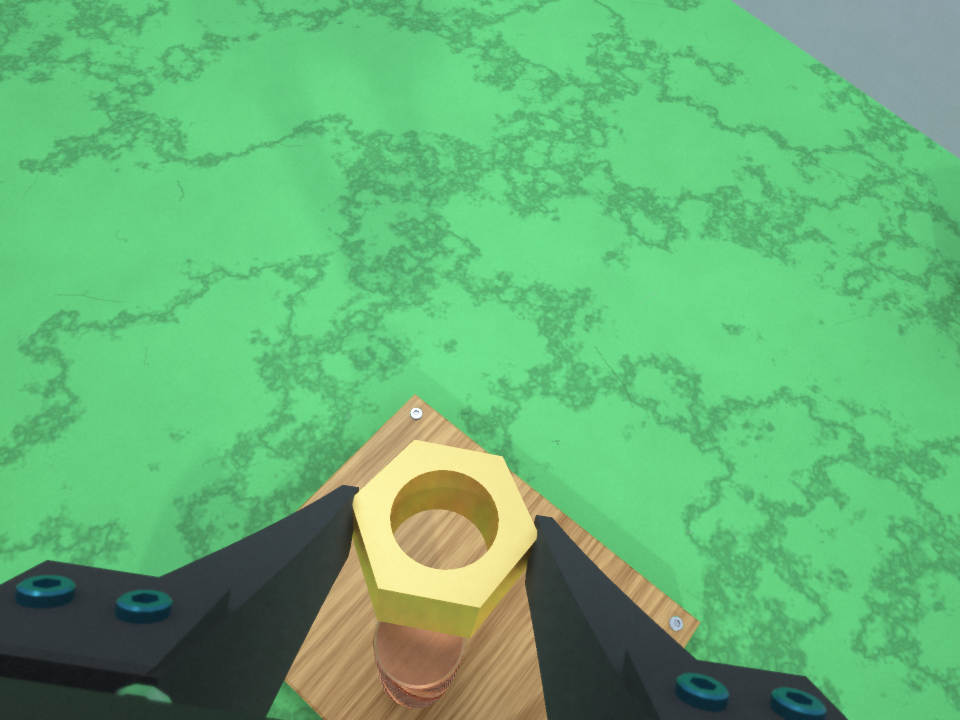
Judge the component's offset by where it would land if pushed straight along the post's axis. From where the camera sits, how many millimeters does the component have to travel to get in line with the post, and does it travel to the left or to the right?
3.1 mm, to the left
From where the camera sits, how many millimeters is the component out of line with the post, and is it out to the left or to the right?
3.1 mm, to the right
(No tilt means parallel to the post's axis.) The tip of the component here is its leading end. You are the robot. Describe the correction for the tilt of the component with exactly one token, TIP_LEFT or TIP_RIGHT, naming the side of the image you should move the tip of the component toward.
TIP_RIGHT
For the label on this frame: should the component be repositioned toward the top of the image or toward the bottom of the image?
Bottom
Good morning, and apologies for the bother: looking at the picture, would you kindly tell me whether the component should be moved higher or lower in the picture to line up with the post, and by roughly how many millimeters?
Lower, by 15.4 mm
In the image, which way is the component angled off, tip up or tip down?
Tip down
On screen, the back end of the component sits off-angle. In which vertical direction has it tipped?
Up
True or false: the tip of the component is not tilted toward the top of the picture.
True
